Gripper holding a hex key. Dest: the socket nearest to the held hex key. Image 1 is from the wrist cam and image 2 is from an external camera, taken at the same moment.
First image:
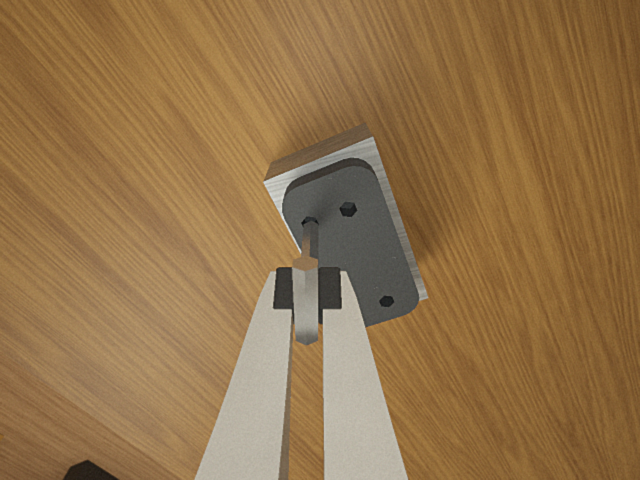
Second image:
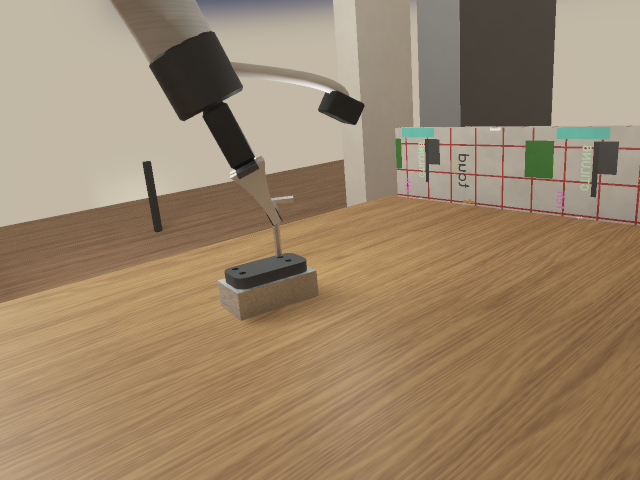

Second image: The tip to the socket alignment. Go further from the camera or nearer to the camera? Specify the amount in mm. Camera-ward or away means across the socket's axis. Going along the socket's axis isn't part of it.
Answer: further, 1 mm

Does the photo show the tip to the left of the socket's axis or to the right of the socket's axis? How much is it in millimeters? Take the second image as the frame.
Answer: left, 1 mm

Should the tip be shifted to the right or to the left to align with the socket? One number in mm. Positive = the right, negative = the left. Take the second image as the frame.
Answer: 1

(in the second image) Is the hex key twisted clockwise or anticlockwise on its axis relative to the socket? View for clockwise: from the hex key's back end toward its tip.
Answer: clockwise

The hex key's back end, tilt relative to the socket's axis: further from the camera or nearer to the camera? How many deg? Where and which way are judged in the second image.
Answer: 0°
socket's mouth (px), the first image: (310, 223)
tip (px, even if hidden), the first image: (311, 227)
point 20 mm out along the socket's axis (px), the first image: (308, 246)
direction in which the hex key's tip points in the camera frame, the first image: [0.00, -0.49, 0.87]
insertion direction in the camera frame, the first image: [0.00, -0.49, 0.87]
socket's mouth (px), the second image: (280, 257)
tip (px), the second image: (279, 256)
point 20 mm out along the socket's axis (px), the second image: (278, 240)
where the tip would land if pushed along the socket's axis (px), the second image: (279, 257)
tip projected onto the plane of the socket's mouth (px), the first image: (311, 226)

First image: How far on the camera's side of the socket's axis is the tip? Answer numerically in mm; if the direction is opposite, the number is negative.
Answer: -1

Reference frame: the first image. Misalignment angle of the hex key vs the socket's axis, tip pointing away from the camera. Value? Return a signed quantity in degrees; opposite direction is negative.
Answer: 0
